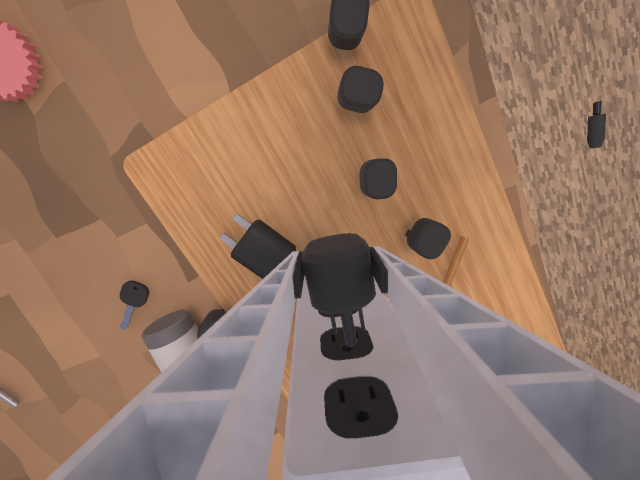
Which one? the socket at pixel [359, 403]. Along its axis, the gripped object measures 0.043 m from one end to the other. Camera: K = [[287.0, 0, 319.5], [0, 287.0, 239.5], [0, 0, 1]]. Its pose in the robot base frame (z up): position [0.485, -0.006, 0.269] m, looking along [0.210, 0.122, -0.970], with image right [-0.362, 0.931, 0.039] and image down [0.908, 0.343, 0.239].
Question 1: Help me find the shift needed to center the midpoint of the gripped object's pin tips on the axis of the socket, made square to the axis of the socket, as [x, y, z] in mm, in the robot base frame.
[0.2, -0.4, 16.0]
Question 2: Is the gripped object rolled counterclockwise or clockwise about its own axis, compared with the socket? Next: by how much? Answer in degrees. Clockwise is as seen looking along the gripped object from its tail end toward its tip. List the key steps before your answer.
Across its tip, its midline runs from (334, 338) to (366, 333)
Matched to the socket, that would run from (334, 338) to (366, 332)
So it's rolled about 2° clockwise
So: Clockwise, 2°
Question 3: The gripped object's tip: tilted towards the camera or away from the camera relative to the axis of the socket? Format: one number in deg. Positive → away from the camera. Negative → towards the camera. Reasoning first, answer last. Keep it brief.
Tip at (350, 335)
30 mm back along its center line: (338, 272)
If it were straight, that would be at (344, 271)
The difference has a component of 0.2 px towards the camera
At about 0.87 px/mm, that's 0.2 / 0.87 = 0.2 mm
Its tail end leans asin(0.2 / 30) = 0° that way
So: 0
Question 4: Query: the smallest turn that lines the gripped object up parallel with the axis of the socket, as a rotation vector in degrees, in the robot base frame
[0, 0, -4]
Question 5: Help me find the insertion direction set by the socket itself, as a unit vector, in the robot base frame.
[0.89, 0.46, 0.00]
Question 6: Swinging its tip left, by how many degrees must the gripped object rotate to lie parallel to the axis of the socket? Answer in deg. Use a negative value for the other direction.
4
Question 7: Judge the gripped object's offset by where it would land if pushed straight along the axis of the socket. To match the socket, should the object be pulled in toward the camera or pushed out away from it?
Pulled in
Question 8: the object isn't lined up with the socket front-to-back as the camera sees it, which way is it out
back, away from the camera
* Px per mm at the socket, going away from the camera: 2.0
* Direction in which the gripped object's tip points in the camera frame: [0.18, 0.95, 0.24]
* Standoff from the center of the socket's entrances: 20.3 mm
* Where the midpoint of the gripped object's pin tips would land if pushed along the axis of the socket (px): (353, 375)
